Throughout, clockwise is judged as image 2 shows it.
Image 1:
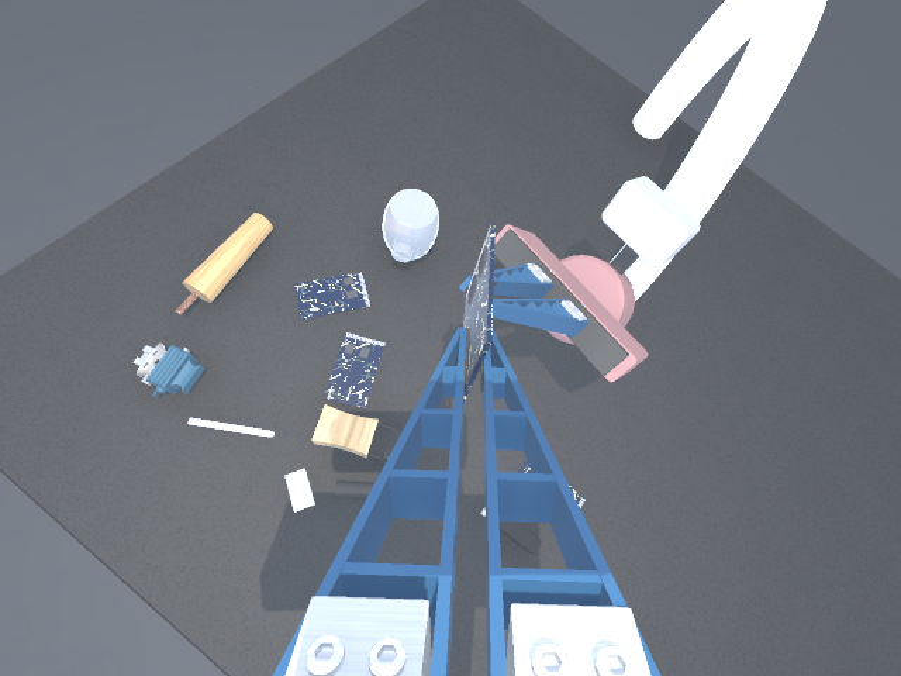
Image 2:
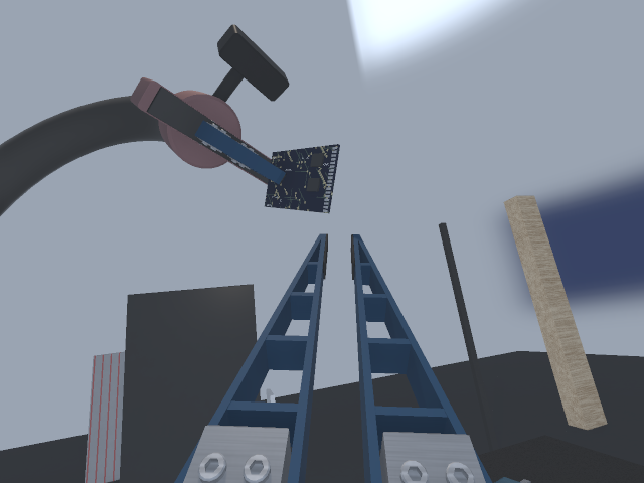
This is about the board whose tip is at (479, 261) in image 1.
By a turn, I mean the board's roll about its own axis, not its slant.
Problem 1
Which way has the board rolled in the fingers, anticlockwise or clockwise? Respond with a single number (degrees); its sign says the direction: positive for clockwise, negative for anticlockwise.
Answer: -15
